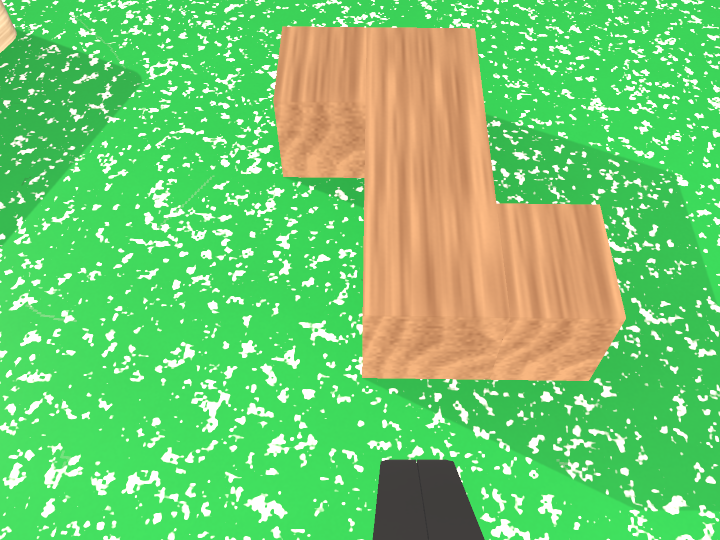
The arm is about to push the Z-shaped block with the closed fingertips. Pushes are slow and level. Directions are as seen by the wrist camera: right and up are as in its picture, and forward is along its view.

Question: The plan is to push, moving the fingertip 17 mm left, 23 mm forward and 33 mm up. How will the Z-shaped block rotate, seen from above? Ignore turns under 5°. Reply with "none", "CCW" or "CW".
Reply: CW
